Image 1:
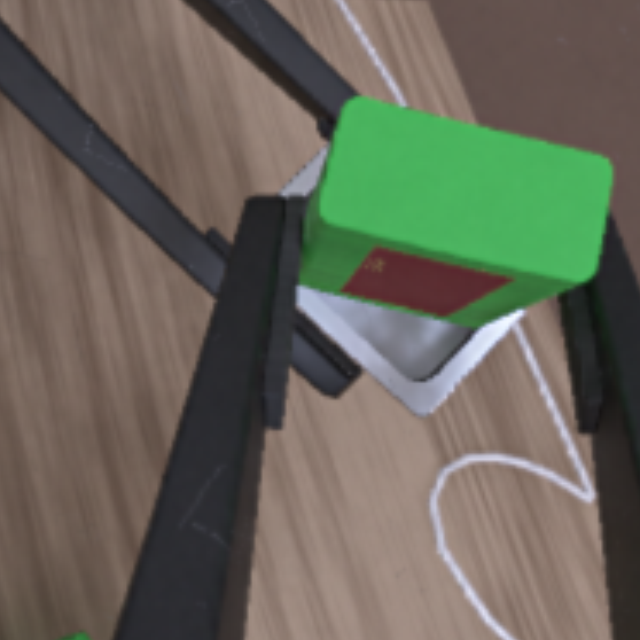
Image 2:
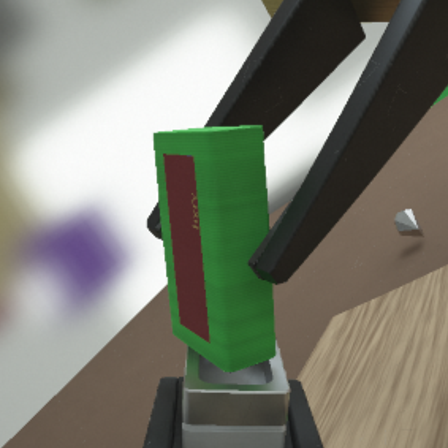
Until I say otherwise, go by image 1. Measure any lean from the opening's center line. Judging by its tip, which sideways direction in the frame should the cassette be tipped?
Right

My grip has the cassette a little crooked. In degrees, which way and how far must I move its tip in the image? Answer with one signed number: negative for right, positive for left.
-4°

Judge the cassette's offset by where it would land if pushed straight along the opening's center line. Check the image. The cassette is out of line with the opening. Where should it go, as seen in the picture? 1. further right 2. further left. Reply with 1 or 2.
2

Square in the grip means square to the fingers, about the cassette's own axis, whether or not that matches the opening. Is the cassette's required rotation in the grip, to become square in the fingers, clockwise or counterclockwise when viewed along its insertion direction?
Counterclockwise

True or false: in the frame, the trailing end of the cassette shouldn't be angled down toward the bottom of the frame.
False

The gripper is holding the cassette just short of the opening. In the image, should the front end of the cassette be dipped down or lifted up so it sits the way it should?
up

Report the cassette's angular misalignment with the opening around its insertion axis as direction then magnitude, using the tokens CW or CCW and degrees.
CCW 30

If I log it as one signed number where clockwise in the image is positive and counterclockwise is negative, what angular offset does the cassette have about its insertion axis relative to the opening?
-30°

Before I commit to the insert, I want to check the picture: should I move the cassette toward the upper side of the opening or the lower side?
Move it toward the lower side in the picture.

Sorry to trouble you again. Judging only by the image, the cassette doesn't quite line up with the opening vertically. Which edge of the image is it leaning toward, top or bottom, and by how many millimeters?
Top, 2 mm
